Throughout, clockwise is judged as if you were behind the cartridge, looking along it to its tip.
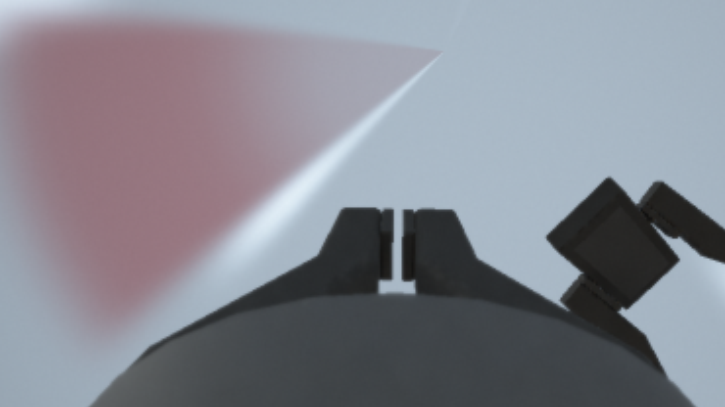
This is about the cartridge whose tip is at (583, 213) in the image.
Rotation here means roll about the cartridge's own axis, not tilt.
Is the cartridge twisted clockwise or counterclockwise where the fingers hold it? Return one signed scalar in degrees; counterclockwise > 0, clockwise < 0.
9

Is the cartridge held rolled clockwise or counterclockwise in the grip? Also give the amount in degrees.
Counterclockwise, 9°
